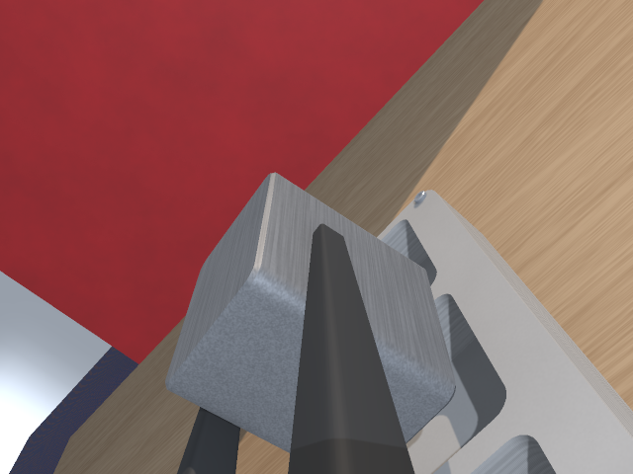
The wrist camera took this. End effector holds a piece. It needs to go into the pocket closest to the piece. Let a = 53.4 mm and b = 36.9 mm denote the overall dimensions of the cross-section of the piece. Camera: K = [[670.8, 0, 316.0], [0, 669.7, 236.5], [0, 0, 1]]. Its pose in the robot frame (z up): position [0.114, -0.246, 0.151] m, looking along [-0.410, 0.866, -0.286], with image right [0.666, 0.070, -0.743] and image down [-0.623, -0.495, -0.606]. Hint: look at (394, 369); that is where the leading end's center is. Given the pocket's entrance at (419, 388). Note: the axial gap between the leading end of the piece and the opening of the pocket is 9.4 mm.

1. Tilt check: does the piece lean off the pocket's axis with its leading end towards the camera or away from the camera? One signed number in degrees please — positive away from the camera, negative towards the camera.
-2
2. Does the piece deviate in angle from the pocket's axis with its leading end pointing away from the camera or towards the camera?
Towards
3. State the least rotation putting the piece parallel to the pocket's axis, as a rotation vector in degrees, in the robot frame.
[-2, 7, 0]
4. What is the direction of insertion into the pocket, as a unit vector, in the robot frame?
[0.00, 0.00, -1.00]
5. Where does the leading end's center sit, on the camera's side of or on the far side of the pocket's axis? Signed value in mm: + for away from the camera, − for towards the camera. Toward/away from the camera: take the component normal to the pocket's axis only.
-1
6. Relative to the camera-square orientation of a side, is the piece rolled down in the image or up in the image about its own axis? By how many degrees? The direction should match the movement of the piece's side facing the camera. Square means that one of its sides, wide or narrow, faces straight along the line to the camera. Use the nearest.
Down, 30 deg
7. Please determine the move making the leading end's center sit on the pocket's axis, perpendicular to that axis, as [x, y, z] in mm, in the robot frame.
[-0.3, 0.7, 0.0]
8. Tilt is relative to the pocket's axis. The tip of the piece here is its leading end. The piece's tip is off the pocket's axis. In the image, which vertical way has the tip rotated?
Up
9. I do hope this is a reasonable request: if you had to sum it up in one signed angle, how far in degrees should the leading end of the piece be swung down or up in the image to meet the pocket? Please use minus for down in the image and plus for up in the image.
-7°
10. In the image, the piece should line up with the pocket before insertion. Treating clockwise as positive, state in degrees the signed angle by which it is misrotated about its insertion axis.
+8°
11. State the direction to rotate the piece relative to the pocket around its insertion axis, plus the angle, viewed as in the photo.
counterclockwise, 8°
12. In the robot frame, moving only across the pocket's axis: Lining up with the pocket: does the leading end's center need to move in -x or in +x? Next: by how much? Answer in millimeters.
0 mm
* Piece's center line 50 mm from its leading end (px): (225, 270)
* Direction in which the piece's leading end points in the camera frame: [0.82, 0.51, 0.26]
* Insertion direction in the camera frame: [0.74, 0.61, 0.29]
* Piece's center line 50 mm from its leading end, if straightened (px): (241, 250)
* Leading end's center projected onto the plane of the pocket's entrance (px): (420, 389)
